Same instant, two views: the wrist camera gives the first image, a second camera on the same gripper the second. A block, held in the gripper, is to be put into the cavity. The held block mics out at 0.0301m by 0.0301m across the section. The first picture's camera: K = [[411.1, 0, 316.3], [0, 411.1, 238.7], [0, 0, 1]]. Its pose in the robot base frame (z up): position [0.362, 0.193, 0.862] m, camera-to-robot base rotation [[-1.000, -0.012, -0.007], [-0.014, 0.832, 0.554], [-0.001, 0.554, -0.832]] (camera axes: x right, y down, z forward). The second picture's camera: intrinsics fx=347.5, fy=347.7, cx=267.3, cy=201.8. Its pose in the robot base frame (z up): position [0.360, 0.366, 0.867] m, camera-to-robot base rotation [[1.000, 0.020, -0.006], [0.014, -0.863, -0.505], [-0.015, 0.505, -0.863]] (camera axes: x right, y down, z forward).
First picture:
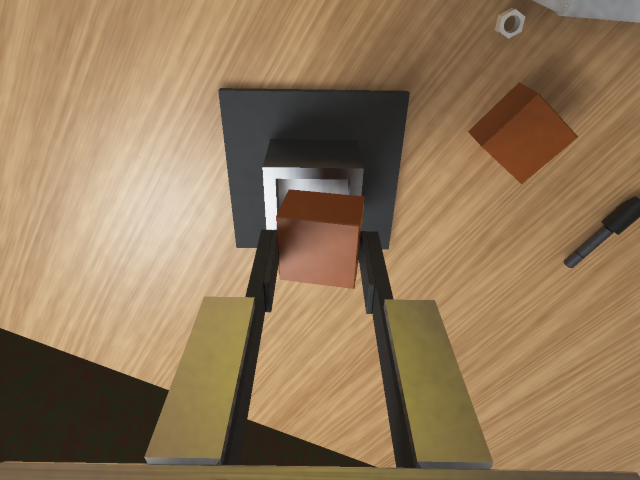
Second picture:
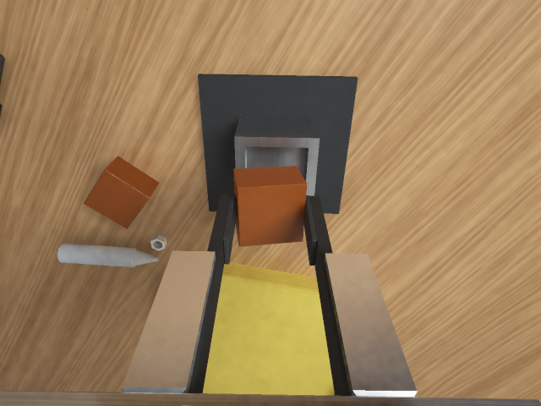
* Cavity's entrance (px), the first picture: (312, 211)
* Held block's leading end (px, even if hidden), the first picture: (325, 224)
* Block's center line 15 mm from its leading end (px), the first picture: (319, 245)
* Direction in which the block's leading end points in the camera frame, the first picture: [0.17, -0.57, 0.80]
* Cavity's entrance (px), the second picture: (275, 175)
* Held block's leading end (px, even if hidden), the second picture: (264, 195)
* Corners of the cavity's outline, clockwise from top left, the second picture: (244, 146), (308, 147), (304, 202), (246, 201)
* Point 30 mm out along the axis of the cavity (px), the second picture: (276, 205)
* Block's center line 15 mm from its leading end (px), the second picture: (269, 210)
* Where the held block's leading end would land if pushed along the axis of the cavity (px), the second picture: (265, 181)
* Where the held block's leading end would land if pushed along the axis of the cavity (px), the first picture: (324, 205)
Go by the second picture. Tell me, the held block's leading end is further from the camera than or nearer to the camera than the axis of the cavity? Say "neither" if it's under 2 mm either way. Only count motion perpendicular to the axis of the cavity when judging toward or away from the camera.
Further
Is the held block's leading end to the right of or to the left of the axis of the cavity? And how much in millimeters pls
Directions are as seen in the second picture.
5.4 mm left
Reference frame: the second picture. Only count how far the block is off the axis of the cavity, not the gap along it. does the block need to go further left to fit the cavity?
no
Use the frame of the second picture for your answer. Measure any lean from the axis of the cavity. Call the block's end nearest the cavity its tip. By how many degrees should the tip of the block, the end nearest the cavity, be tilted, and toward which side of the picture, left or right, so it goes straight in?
10° to the right
